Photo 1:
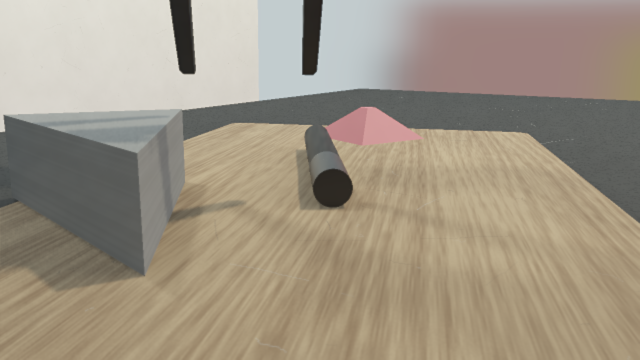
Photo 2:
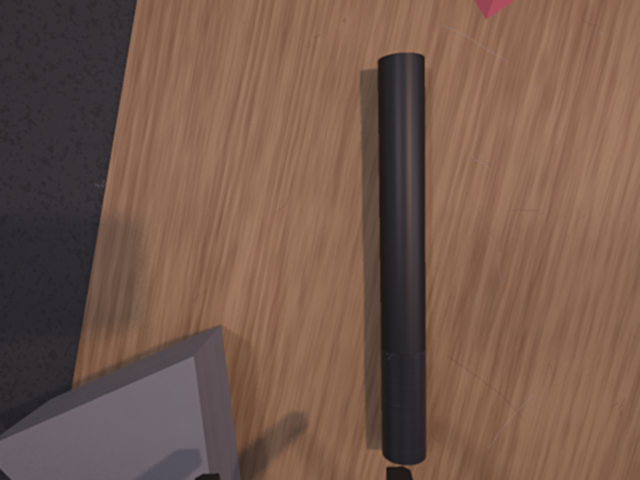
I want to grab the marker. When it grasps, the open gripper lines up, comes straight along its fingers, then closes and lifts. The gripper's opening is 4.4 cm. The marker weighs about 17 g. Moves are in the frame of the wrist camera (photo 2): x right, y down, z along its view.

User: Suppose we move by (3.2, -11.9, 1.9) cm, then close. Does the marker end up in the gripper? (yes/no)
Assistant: no

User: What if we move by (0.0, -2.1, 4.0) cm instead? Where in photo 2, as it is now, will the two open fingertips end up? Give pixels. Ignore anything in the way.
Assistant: (245, 361) and (369, 356)

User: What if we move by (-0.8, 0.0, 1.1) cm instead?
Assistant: (201, 459) and (352, 453)

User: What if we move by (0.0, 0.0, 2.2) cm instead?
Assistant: (236, 442) and (375, 436)

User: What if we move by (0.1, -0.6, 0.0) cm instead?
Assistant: (222, 456) and (388, 450)

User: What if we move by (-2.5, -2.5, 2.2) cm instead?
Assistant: (157, 362) and (296, 356)
